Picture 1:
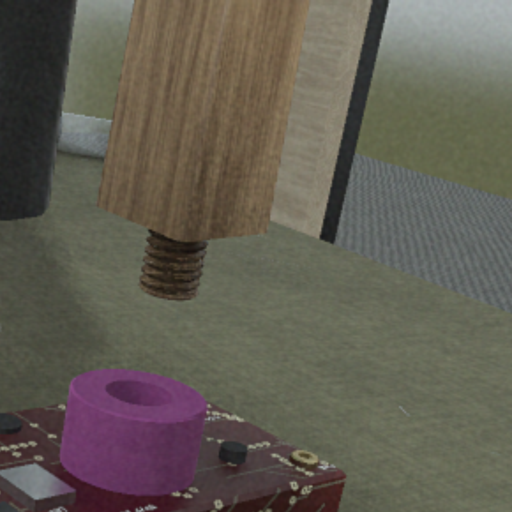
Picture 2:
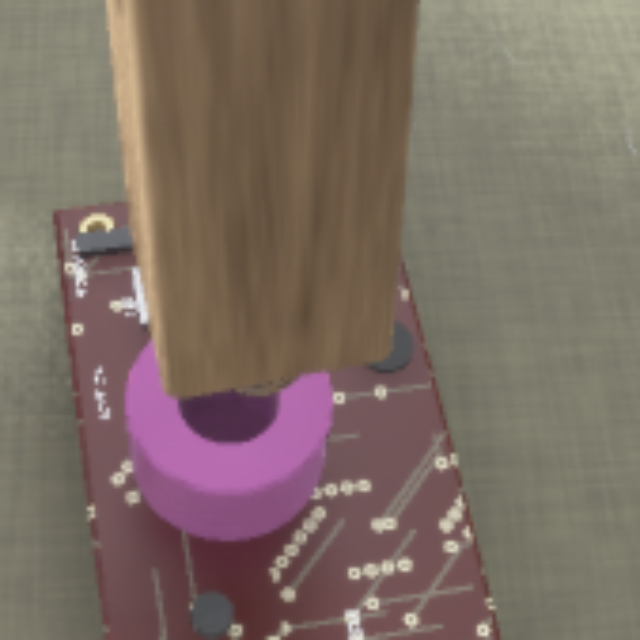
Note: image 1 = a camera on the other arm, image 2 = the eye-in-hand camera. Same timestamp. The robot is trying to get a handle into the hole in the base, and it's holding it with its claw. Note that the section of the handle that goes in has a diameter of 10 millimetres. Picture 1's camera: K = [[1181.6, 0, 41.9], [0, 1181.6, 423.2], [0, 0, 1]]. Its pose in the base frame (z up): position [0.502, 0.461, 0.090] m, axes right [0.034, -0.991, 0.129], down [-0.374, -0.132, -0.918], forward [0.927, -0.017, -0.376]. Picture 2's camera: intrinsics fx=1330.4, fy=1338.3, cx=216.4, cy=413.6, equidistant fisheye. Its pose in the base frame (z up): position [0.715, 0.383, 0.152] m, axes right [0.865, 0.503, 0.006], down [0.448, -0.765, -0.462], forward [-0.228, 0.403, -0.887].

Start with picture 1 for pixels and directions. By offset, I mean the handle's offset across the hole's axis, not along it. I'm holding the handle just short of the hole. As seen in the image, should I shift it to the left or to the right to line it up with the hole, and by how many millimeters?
To the left, 2 mm
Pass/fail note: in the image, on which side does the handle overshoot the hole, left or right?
Right
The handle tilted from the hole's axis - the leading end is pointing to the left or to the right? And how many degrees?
left, 0.6°
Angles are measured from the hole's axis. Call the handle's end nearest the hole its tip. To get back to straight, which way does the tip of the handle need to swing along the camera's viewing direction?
Toward the camera
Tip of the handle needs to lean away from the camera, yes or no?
No
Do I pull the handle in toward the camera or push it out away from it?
Pull it in toward the camera, 4 mm.
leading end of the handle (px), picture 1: (167,290)
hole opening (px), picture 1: (139,392)
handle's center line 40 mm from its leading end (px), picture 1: (216,32)
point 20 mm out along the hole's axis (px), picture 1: (159,274)
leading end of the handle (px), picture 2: (258,353)
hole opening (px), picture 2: (228,397)
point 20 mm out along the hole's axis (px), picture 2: (231,297)
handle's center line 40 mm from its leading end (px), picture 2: (252,62)
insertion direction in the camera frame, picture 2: [-0.01, 0.46, 0.89]
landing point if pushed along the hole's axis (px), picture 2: (252,431)
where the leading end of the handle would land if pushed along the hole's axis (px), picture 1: (151,385)
